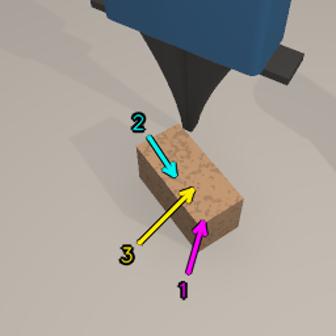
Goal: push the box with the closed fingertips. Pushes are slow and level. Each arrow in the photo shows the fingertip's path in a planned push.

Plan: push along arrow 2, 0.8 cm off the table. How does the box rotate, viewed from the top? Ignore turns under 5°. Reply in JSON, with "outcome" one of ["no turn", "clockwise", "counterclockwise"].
{"outcome": "no turn"}
